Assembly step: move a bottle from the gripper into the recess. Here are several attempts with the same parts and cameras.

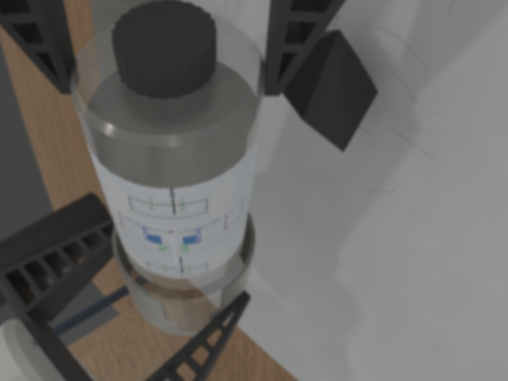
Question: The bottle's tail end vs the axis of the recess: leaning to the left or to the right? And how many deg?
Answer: 0 degrees

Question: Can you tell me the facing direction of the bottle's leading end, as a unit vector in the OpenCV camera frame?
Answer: [0.01, 0.58, 0.82]

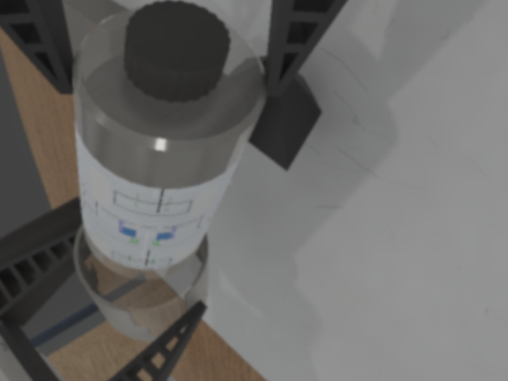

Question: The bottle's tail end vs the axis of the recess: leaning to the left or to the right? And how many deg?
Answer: 10 degrees right

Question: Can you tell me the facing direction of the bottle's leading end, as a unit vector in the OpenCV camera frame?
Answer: [-0.19, 0.53, 0.83]

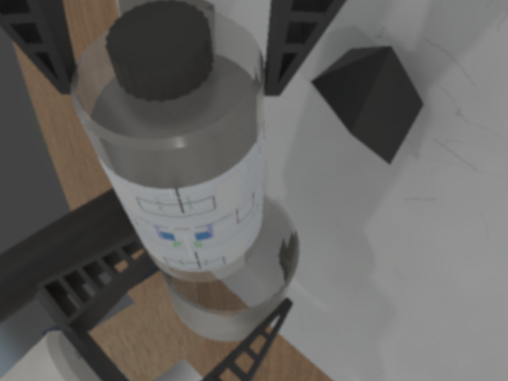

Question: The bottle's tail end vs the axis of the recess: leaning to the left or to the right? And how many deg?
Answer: 4 degrees left

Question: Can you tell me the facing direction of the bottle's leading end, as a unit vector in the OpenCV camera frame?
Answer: [0.09, 0.54, 0.83]

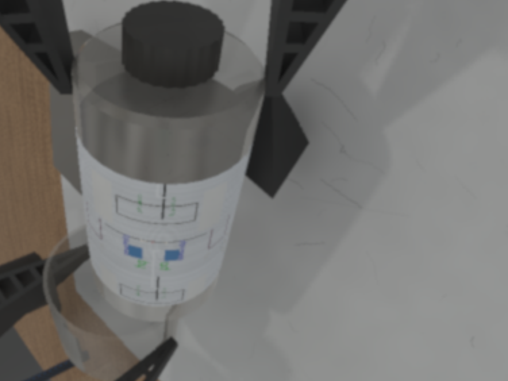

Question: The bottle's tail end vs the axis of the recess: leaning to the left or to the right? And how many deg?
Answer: 0 degrees

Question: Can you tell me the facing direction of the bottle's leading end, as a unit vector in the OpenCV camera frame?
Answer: [-0.11, 0.71, 0.70]

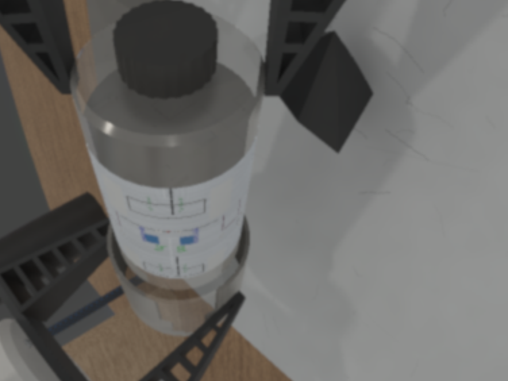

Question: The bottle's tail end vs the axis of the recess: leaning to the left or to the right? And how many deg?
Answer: 1 degree right

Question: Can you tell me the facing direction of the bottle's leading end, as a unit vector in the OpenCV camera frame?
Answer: [-0.01, 0.58, 0.82]

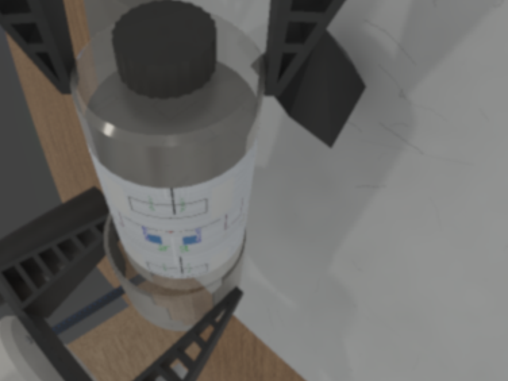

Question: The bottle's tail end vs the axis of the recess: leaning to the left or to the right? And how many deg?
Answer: 1 degree right

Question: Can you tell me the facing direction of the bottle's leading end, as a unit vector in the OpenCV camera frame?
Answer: [0.01, 0.58, 0.82]
